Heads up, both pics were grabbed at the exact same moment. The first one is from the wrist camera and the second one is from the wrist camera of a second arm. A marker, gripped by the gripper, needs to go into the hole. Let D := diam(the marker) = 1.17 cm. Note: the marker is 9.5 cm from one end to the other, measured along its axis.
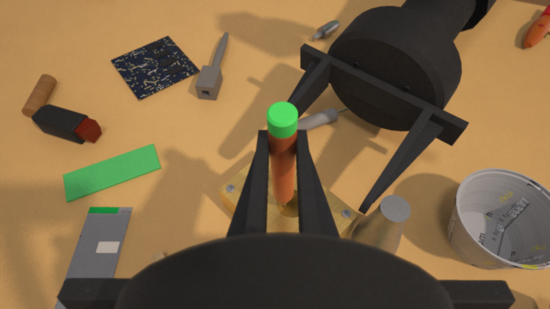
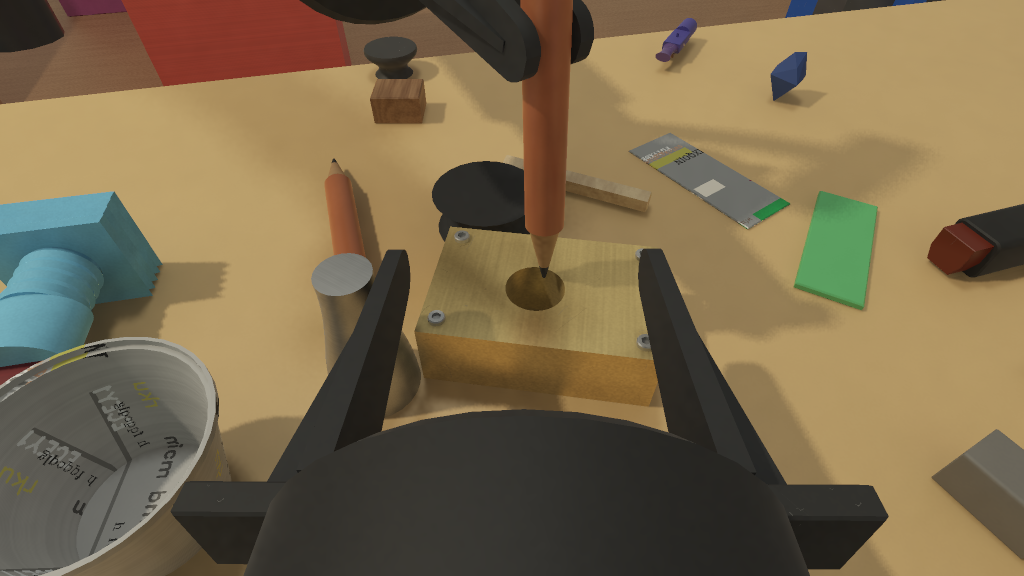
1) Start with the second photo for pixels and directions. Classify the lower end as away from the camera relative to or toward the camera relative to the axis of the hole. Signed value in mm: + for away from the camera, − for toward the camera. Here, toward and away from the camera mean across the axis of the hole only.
5.1
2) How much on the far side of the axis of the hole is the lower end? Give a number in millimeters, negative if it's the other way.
5.1
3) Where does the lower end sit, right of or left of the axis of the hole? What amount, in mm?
right, 2.6 mm
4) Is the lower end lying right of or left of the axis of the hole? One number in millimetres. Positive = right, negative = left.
2.6
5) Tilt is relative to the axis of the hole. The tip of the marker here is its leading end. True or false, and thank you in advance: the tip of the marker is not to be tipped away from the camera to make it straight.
False
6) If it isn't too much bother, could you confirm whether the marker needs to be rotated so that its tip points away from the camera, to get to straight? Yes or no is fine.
Yes
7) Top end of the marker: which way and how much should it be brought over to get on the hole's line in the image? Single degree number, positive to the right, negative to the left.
2°
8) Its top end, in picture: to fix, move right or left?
right
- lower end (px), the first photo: x=283, y=206
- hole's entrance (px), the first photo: x=292, y=203
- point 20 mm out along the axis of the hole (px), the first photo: x=293, y=187
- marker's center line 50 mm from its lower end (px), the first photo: x=282, y=168
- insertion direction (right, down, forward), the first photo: [0.01, 0.56, 0.83]
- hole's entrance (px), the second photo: x=535, y=288
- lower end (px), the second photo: x=543, y=276
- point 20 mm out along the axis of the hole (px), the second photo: x=537, y=241
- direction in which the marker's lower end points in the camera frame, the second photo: [0.03, 0.73, 0.68]
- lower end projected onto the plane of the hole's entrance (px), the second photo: x=543, y=277
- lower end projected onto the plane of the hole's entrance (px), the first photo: x=283, y=206
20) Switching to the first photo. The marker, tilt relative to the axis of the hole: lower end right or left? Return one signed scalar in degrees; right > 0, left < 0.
0
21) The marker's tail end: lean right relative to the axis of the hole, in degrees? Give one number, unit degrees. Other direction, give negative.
0
